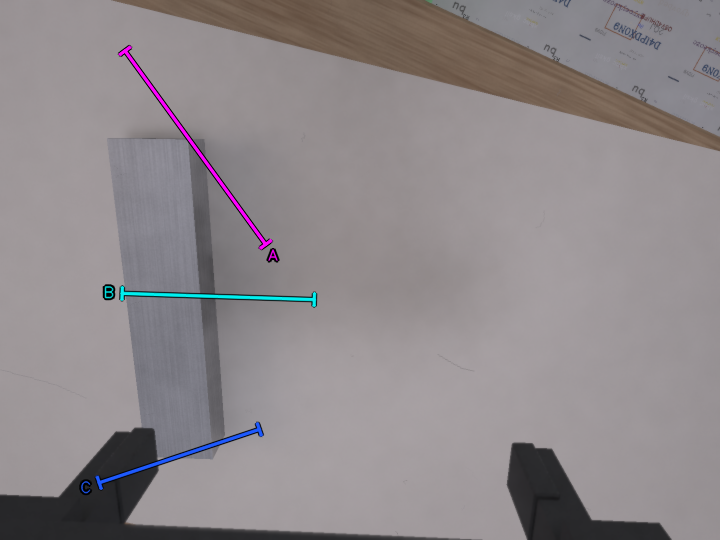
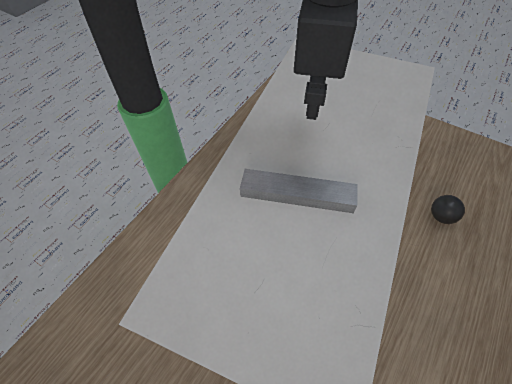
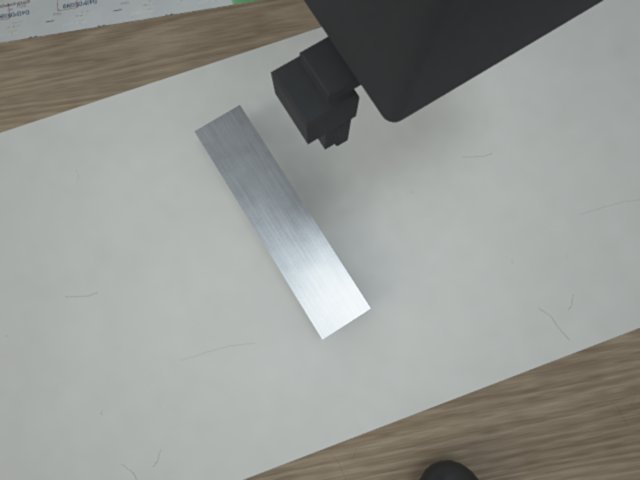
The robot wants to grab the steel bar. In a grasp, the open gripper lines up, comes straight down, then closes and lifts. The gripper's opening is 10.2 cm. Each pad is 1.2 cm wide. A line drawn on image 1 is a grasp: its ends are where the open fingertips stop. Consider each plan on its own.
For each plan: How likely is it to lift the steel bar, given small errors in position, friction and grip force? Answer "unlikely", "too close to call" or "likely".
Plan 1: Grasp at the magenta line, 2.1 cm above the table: unlikely
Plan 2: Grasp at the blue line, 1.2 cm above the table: unlikely
